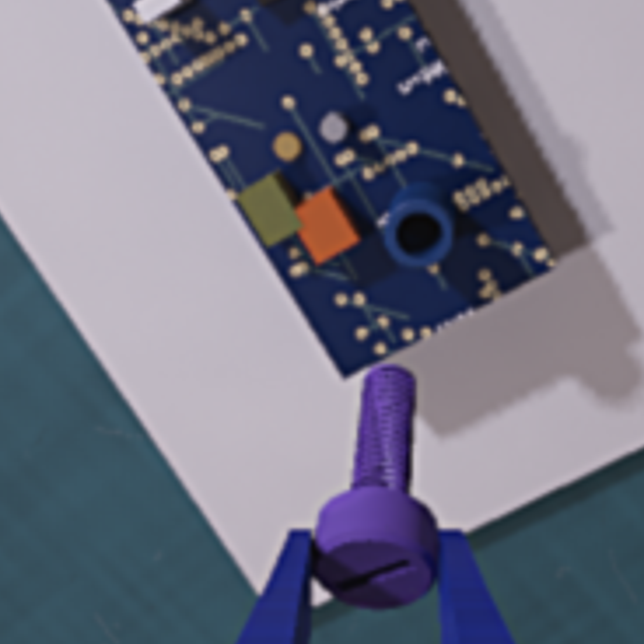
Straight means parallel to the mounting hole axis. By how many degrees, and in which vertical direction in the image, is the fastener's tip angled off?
23° up

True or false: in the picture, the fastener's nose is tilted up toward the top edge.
True

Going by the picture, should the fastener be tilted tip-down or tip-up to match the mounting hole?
tip-down

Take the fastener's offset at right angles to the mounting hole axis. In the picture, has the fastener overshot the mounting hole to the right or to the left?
It has overshot to the left.

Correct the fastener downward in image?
No

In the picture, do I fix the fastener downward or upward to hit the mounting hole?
Fix it upward in the picture.

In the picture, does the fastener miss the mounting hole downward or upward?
It misses downward in the picture.
